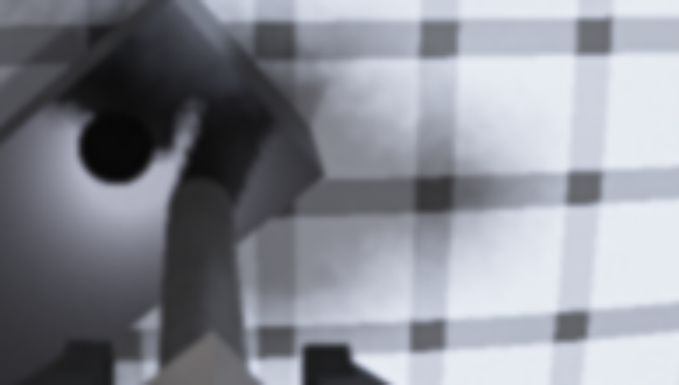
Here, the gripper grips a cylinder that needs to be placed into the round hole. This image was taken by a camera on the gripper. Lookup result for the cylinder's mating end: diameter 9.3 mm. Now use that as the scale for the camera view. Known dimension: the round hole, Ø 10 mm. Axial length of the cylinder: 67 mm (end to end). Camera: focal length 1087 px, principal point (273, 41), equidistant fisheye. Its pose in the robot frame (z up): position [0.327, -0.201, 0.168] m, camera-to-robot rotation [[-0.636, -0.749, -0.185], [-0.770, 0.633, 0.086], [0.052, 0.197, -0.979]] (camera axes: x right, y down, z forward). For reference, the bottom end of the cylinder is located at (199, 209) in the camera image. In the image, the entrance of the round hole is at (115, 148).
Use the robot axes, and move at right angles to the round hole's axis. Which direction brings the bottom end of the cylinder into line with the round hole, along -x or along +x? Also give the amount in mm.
+x, 14.2 mm
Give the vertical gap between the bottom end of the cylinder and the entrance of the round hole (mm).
0.2 mm
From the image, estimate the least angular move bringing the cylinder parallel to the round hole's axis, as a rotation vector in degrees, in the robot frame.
[-1, 1, 0]
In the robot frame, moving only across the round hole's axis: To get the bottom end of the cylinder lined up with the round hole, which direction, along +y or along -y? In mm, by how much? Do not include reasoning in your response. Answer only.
+y, 3.1 mm
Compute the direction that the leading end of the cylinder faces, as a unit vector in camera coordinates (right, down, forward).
[-0.07, -0.20, 0.98]
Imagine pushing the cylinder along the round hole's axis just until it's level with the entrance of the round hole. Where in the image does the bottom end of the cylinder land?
(199, 209)
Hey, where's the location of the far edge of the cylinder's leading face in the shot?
(194, 240)
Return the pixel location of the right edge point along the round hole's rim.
(151, 154)
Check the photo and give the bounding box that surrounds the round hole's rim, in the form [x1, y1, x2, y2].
[79, 113, 151, 182]
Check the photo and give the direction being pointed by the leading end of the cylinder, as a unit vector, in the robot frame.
[0.01, 0.01, -1.00]
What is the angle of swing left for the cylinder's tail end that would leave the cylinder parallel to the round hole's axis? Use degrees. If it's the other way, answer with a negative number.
1
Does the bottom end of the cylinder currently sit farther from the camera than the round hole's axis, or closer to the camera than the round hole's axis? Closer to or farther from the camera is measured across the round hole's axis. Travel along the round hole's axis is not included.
Farther
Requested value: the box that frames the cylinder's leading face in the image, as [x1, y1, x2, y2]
[166, 178, 232, 240]
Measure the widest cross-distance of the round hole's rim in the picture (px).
72 px
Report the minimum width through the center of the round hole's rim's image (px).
68 px
